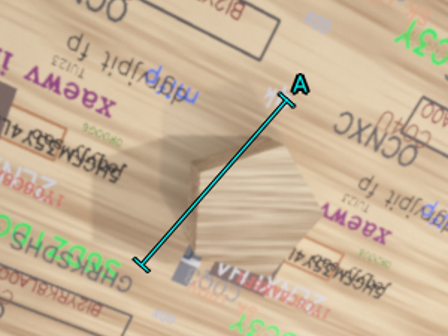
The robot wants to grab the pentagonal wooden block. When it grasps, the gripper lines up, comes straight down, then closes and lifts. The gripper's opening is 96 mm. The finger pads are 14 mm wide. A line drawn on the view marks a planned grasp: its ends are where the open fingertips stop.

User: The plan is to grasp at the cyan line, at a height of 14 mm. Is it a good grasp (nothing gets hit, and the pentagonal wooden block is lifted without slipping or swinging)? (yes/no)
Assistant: no
